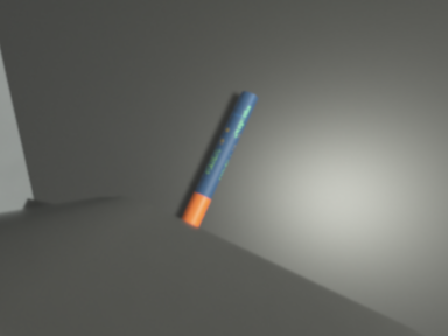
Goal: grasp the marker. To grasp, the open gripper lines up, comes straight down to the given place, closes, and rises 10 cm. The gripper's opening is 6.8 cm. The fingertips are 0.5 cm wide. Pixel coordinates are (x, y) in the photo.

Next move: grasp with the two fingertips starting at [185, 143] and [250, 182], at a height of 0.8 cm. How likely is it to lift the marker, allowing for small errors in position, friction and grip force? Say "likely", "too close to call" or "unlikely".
likely
